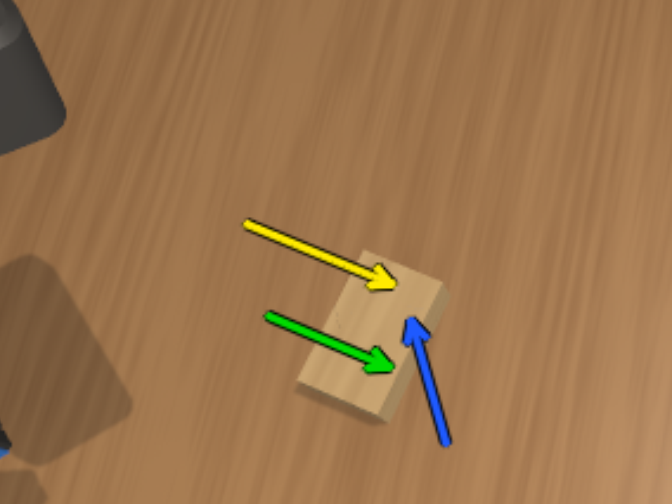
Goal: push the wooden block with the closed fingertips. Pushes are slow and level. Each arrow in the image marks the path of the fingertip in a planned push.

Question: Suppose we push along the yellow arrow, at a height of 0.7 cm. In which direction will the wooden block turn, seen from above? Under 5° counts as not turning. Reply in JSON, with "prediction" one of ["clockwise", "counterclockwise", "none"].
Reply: {"prediction": "clockwise"}
